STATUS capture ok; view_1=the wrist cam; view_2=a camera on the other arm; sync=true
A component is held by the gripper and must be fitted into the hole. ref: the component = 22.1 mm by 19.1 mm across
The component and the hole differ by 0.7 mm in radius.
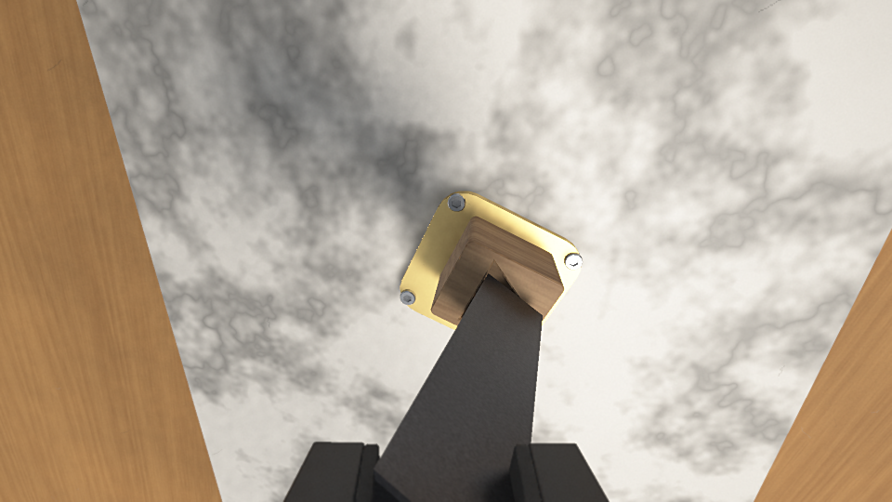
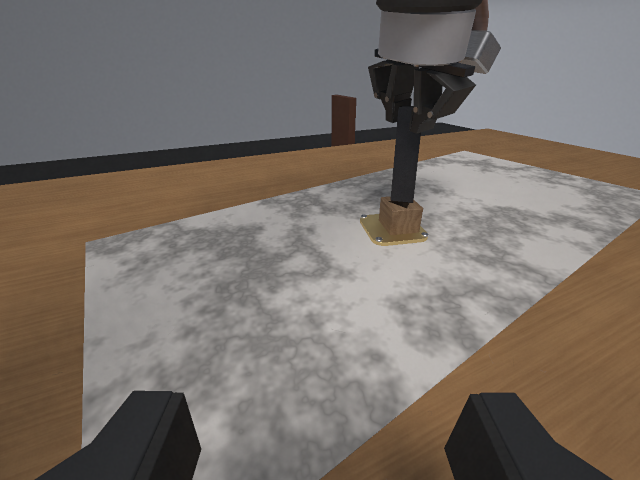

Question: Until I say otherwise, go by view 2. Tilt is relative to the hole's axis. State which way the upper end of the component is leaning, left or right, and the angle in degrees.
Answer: Left, 2 degrees
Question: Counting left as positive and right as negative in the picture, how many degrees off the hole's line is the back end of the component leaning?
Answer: 2°
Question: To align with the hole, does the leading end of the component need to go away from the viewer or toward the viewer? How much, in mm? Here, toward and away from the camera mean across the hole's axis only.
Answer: Away, 2 mm
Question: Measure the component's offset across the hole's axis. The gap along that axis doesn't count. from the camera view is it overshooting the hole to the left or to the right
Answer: to the right
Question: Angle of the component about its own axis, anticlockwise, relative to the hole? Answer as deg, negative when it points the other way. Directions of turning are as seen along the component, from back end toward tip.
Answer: 22
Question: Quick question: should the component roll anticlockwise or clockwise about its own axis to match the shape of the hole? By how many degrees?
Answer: Clockwise, 22°
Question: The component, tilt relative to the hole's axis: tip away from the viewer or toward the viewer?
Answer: Toward
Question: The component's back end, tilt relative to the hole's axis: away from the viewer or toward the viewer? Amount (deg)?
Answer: Away, 13°
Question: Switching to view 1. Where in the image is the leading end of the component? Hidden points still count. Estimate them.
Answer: x=503, y=307
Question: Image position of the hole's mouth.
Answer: x=495, y=300
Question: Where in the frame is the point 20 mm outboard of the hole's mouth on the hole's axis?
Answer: x=495, y=335
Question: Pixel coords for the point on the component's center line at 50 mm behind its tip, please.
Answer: x=472, y=394
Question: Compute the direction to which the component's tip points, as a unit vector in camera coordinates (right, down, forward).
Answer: [0.28, -0.22, 0.93]
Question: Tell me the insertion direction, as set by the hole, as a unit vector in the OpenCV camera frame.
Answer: [0.12, -0.38, 0.92]
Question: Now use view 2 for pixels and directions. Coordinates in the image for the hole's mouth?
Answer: x=401, y=202
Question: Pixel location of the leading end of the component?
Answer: x=403, y=201
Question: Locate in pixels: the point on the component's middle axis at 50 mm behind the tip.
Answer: x=408, y=148
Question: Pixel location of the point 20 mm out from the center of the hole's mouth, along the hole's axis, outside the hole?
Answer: x=403, y=183
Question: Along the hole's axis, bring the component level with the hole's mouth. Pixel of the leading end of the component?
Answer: x=402, y=203
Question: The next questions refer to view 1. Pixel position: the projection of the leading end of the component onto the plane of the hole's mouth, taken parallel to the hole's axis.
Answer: x=503, y=303
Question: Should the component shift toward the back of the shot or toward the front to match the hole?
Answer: Toward the front
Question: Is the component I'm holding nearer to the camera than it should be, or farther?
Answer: It's farther than it should be.
